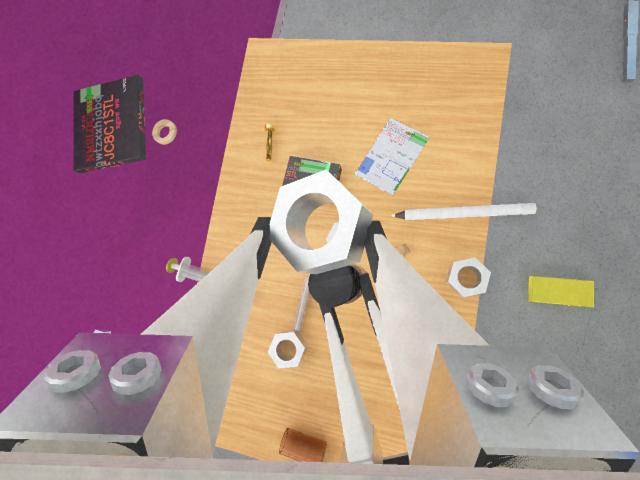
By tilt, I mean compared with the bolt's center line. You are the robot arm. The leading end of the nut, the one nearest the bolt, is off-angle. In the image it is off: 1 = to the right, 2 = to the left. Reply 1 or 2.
1
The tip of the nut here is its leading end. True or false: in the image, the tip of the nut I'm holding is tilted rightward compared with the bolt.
True
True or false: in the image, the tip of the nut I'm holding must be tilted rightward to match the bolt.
False
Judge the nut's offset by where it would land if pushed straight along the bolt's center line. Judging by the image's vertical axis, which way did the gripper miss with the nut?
Up
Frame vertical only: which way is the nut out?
Toward the top
